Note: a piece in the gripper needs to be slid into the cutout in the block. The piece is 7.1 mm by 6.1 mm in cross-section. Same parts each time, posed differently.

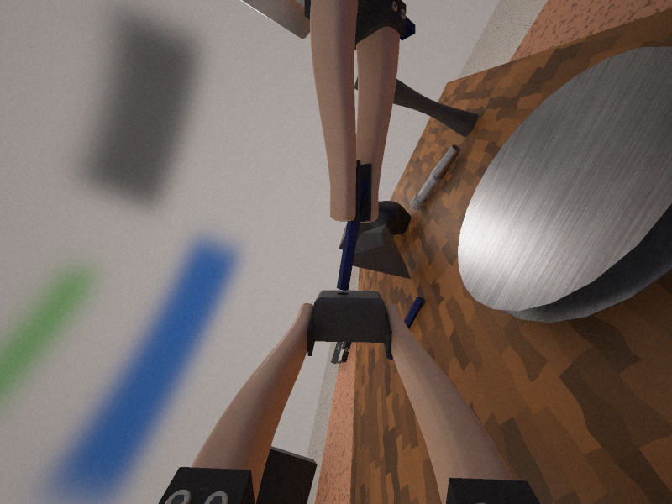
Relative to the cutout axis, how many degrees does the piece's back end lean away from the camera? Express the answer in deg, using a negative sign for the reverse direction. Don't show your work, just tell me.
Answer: -3
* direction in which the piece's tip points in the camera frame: [-0.16, 0.98, 0.11]

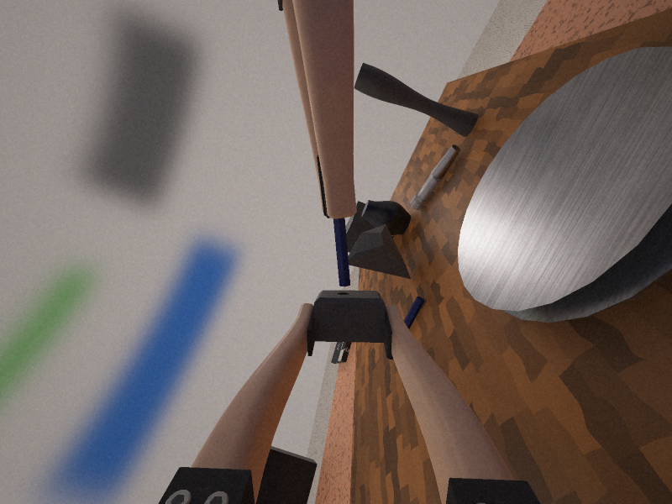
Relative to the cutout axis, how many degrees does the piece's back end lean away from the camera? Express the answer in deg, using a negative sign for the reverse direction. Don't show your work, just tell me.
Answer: -9
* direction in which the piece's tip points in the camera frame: [0.09, 0.97, 0.21]

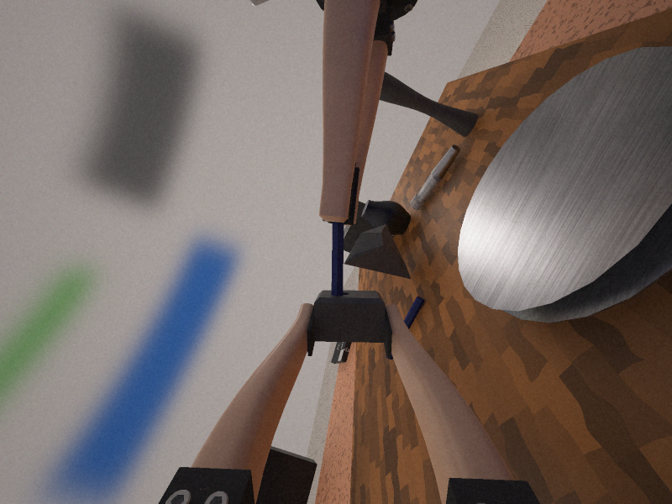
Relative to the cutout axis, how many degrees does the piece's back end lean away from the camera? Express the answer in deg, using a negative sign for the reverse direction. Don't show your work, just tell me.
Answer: +1
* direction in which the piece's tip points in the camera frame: [-0.01, 1.00, 0.04]
